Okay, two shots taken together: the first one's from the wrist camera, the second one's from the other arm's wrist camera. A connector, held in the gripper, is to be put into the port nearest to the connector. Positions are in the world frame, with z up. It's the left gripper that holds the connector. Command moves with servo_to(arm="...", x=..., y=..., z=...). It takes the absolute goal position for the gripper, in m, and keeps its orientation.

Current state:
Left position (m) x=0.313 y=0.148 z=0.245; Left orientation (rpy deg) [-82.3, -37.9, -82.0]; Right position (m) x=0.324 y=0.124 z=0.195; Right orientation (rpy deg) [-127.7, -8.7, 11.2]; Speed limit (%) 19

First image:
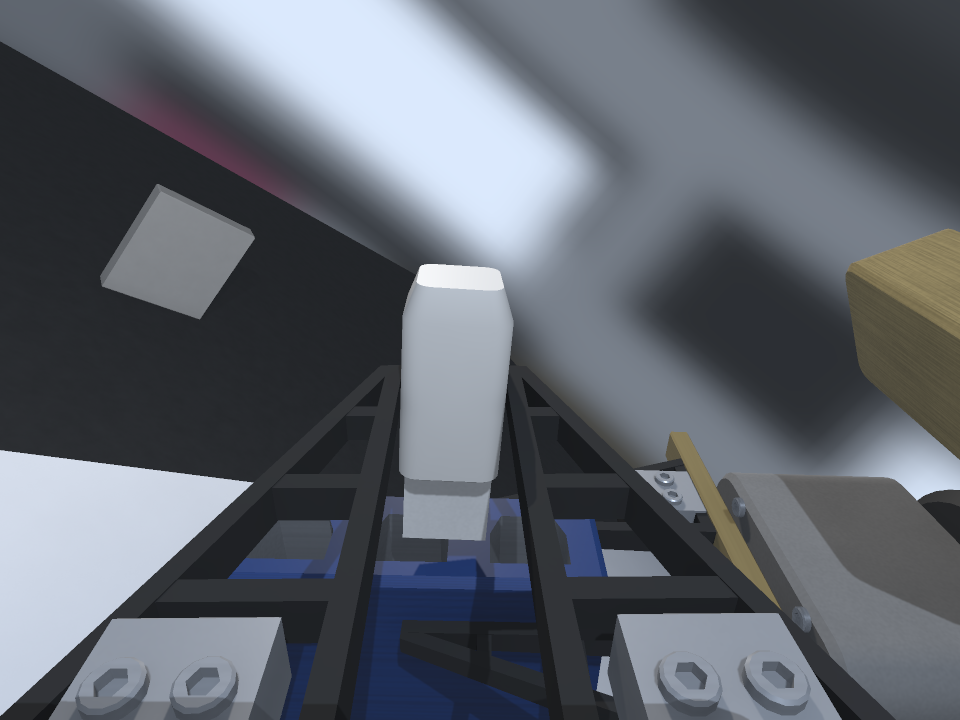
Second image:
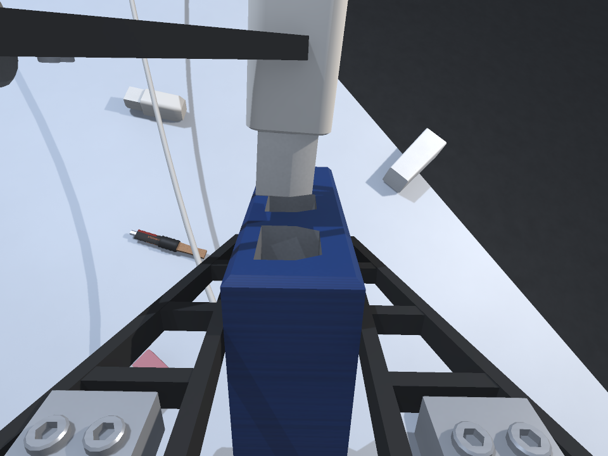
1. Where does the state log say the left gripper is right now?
x=0.313 y=0.148 z=0.245
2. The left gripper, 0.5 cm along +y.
servo_to(arm="left", x=0.313, y=0.153, z=0.245)
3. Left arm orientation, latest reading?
[-82.3, -37.9, -82.0]
